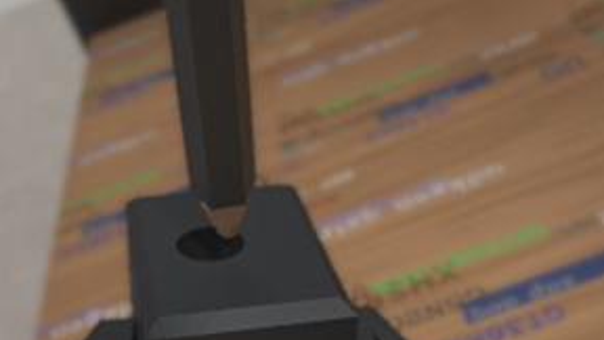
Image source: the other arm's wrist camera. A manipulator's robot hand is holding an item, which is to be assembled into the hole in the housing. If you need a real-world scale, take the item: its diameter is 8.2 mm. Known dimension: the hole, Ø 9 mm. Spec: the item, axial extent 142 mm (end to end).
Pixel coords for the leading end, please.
(229, 244)

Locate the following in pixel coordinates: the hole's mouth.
(210, 243)

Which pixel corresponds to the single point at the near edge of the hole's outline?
(210, 261)

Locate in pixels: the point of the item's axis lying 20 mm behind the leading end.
(218, 133)

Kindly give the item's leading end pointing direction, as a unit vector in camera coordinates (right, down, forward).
[0.03, 0.72, 0.70]

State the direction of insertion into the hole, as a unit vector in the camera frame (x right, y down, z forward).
[-0.01, 0.91, 0.41]

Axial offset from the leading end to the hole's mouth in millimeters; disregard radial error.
1.8 mm

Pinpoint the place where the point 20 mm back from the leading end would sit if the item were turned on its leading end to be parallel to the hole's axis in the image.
(227, 100)

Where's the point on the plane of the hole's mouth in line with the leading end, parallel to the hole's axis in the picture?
(229, 256)

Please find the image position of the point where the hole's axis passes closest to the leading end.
(210, 231)

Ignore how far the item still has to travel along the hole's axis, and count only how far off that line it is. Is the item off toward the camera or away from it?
toward

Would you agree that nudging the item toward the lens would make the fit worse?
Yes

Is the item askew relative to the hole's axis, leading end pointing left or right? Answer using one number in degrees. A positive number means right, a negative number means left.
+3

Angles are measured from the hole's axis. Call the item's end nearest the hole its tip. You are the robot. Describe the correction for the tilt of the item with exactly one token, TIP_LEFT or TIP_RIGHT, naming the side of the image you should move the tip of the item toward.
TIP_LEFT

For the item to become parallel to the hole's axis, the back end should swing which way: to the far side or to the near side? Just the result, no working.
Far side

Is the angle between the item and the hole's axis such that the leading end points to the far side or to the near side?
Far side
